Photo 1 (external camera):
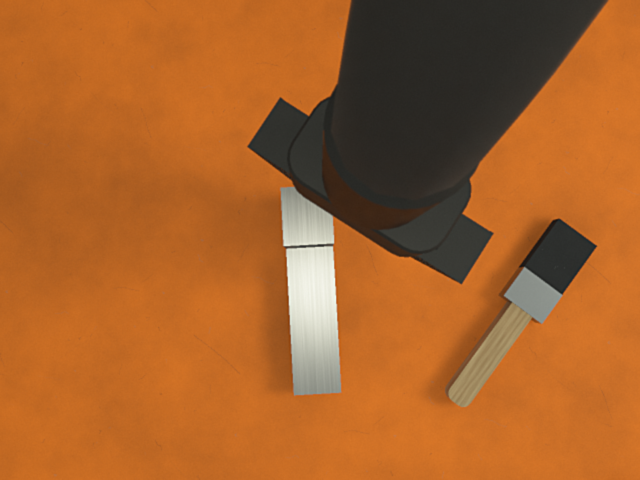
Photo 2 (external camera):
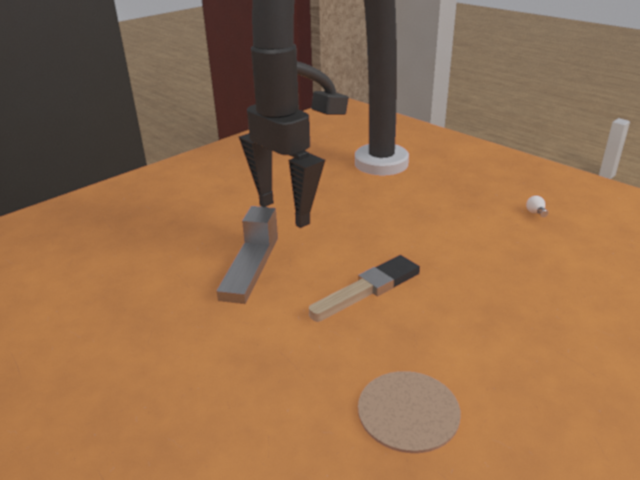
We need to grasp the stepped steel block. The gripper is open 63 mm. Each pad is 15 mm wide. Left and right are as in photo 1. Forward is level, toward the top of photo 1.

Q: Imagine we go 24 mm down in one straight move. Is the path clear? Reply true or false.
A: false
